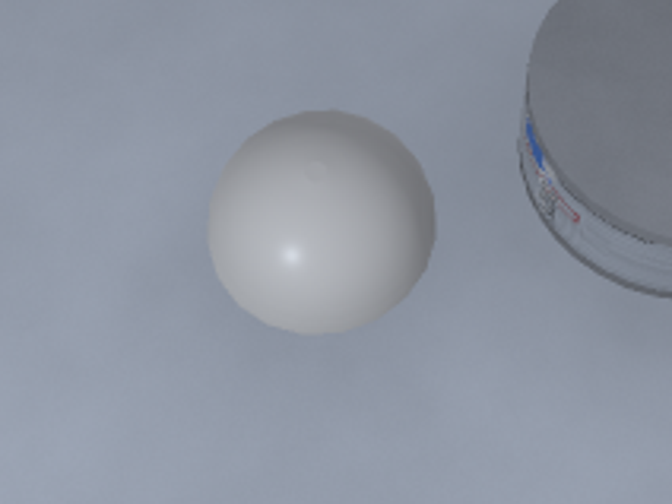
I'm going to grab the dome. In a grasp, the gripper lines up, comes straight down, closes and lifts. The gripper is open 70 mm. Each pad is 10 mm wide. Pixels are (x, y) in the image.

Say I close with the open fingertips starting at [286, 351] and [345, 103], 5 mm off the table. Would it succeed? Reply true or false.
true
